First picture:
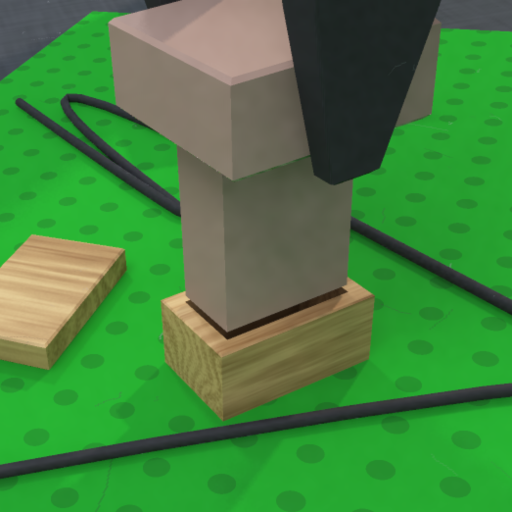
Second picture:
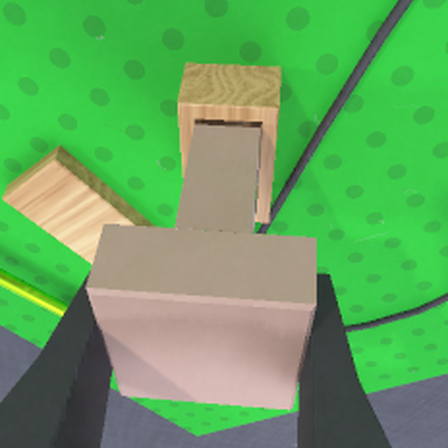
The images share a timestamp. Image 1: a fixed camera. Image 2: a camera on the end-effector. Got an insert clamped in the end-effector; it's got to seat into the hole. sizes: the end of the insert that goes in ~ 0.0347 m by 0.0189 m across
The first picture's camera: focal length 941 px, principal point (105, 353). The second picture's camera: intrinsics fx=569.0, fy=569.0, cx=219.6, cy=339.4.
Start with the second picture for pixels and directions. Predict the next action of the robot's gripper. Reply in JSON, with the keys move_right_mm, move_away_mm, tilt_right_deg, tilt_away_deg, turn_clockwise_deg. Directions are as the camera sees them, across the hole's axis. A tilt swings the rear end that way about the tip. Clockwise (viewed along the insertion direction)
{"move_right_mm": 0.0, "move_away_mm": -0.1, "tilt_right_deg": 1, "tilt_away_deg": 0, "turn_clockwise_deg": 0}

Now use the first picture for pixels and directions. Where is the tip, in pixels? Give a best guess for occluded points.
(265, 290)

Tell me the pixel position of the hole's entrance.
(266, 296)

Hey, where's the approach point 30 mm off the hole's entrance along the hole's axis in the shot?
(267, 187)

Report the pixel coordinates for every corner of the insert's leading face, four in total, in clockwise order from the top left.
(185, 295), (300, 252), (346, 284), (227, 332)

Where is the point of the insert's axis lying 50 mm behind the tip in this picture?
(265, 95)

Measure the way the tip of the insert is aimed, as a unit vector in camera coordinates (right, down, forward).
[0.10, 0.80, 0.59]

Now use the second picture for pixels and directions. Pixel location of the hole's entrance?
(227, 169)

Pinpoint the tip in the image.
(227, 174)

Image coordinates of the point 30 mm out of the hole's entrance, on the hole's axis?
(219, 242)

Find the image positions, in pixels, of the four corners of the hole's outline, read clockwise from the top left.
(193, 118), (262, 122), (256, 213), (198, 210)

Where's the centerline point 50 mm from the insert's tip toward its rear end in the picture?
(210, 305)

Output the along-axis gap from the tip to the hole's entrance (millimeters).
2 mm

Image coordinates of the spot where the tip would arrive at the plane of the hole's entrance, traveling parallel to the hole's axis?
(227, 170)

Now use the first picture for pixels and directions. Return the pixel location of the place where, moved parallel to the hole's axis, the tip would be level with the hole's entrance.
(265, 297)
